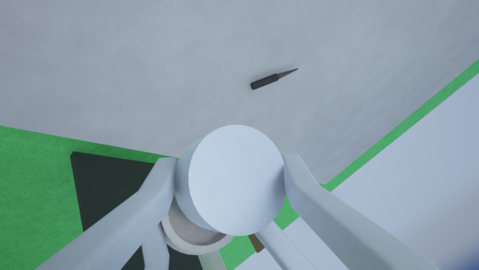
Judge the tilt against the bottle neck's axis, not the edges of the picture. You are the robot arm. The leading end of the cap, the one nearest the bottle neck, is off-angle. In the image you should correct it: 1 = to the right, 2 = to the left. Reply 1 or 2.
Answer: 1
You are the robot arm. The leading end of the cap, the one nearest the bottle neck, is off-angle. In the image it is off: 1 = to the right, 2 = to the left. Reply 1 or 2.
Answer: 2
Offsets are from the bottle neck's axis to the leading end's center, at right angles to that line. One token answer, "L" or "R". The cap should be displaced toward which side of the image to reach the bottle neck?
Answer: L
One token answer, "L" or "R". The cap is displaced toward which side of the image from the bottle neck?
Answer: R
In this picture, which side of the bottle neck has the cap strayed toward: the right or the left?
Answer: It has strayed toward the right.
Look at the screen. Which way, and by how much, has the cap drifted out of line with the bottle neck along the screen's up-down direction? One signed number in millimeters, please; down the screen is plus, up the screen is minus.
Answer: -13 mm
